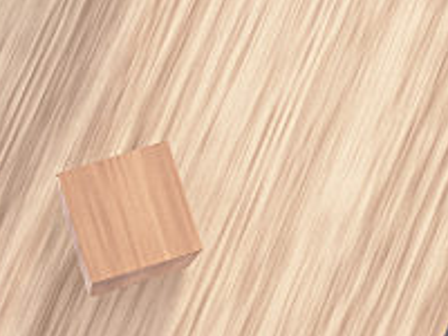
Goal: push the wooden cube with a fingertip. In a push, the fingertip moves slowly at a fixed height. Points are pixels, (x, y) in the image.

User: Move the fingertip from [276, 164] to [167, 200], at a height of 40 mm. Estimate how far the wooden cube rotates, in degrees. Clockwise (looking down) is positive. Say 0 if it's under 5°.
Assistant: 0
